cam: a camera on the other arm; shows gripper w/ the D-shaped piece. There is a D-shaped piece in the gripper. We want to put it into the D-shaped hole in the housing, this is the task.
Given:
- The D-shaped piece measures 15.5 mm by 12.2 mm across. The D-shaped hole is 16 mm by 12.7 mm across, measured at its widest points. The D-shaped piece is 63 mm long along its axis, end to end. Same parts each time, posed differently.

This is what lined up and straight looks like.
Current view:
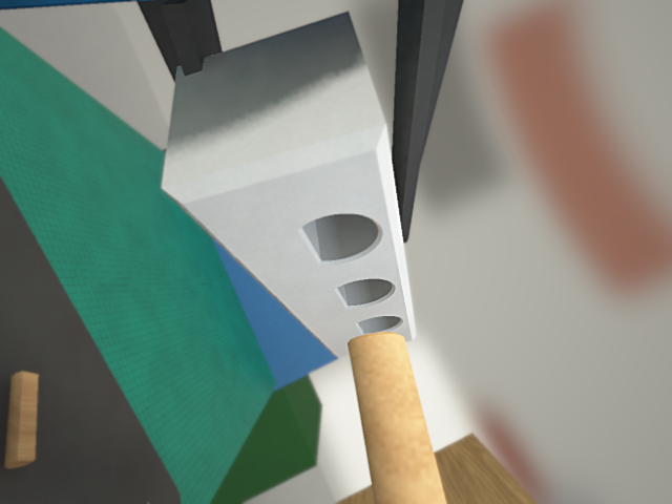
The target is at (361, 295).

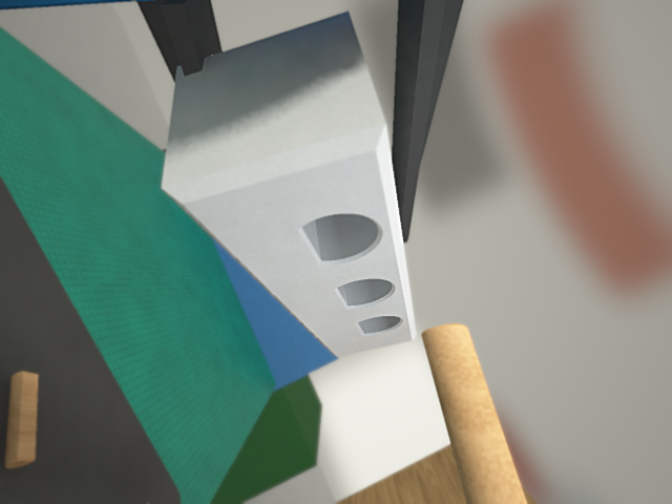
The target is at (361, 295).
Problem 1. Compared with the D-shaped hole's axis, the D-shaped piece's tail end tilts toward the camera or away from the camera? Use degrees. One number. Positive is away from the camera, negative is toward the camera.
0
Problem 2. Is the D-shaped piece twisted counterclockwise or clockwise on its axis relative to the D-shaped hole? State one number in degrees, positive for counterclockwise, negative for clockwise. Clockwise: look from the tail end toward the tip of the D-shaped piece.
13
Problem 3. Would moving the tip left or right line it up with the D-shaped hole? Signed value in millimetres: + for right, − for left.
-18
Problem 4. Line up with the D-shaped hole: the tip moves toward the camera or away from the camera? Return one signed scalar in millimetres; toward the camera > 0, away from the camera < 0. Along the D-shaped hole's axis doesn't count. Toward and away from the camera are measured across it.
26

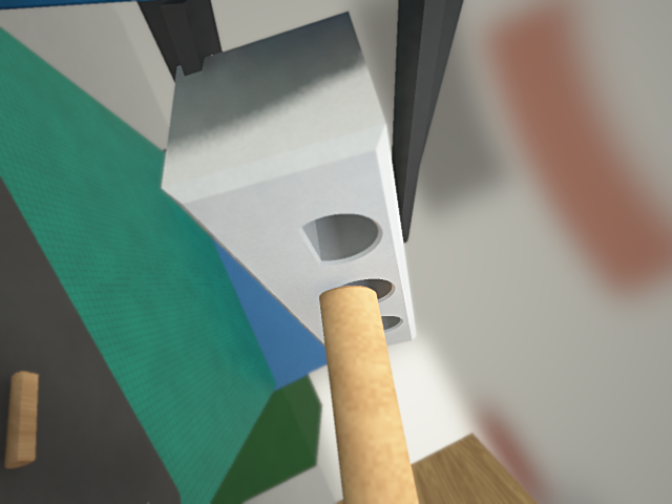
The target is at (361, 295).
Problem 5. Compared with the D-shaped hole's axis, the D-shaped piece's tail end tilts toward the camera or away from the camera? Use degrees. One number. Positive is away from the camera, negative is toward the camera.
2
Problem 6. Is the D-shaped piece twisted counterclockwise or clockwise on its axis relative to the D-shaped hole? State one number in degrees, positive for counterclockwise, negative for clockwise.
4
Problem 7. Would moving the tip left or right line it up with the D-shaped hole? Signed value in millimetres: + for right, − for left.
4
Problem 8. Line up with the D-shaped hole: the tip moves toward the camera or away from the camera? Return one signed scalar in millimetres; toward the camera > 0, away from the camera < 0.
-2

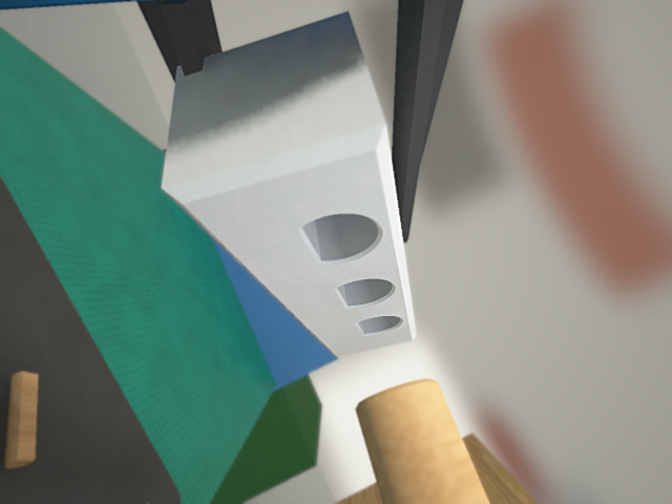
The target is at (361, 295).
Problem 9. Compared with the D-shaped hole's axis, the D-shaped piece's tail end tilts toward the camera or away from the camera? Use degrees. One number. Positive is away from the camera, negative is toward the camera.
-1
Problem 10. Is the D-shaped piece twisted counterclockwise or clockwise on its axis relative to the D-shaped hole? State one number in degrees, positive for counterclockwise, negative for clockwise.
23
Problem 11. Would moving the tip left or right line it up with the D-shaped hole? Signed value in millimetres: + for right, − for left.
-2
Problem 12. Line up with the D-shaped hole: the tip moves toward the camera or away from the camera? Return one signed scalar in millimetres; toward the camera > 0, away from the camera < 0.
-17

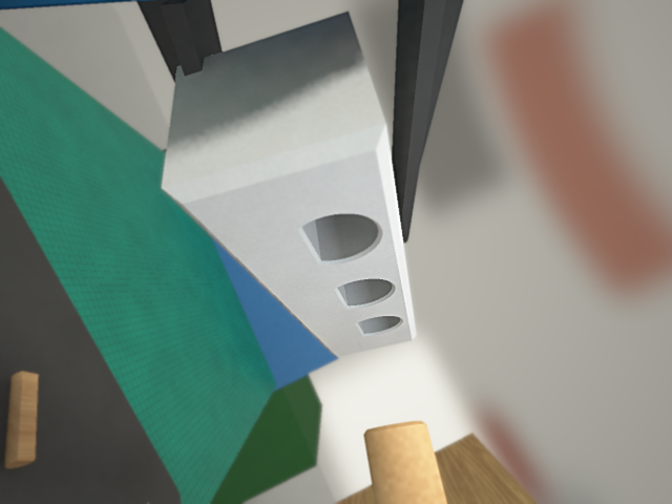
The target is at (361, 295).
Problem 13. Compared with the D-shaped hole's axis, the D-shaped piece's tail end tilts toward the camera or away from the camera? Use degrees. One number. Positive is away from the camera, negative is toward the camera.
0
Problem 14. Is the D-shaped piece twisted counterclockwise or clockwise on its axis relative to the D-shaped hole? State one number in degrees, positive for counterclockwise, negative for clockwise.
0
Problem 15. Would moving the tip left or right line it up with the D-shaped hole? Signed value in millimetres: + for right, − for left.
0
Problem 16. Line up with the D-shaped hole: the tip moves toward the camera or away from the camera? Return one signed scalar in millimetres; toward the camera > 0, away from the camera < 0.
0

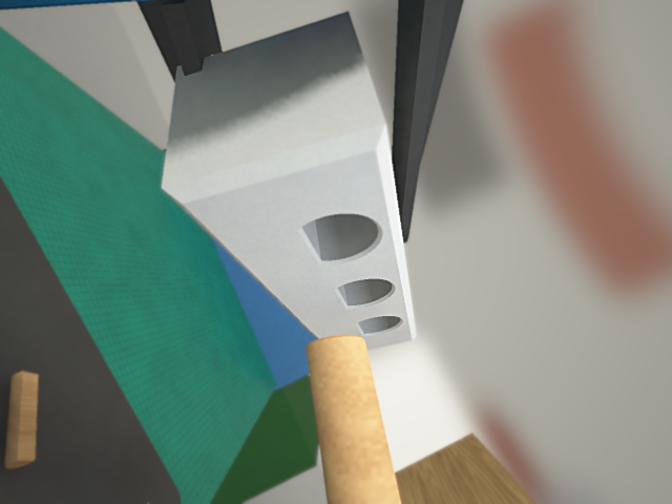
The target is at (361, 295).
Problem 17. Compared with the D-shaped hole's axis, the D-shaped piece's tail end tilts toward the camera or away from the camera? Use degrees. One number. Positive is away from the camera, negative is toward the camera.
1
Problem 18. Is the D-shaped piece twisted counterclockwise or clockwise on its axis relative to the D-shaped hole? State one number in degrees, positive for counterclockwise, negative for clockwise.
3
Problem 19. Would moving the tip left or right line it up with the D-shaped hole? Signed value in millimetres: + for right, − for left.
9
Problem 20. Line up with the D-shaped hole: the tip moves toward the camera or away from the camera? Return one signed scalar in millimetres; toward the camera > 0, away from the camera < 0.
1

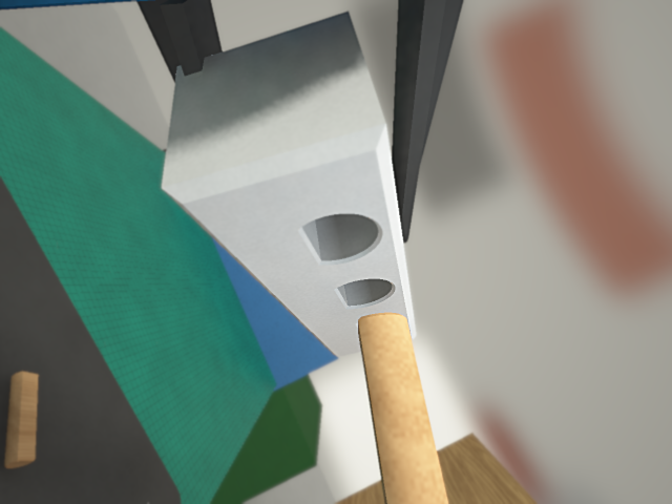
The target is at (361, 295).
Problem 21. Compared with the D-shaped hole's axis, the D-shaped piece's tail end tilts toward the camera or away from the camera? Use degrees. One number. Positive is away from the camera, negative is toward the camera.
2
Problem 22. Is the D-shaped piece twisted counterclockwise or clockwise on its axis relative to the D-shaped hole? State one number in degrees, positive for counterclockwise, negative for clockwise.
-10
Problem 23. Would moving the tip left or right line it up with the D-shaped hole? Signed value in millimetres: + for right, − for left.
-2
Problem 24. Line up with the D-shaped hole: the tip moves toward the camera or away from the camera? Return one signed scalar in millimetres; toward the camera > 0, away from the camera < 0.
4

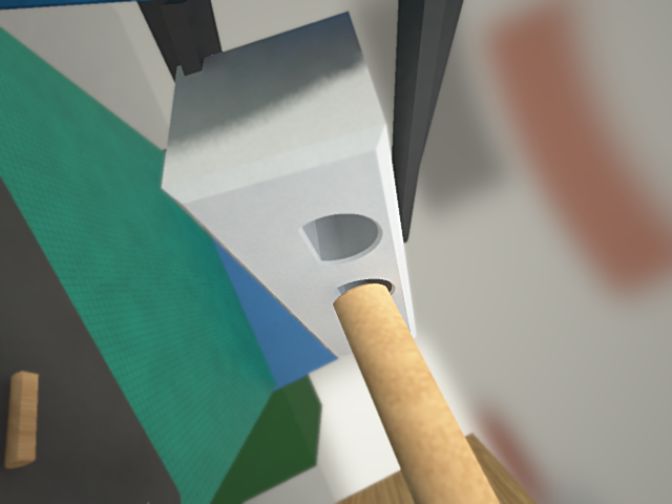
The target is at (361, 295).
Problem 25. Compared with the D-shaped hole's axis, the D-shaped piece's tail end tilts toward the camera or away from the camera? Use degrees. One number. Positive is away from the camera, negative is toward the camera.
-3
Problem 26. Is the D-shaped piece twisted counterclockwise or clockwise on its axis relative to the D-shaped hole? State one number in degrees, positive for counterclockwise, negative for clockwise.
10
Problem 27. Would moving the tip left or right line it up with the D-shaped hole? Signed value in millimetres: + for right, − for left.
1
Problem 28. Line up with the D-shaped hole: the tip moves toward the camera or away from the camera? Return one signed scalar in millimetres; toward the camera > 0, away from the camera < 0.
-1
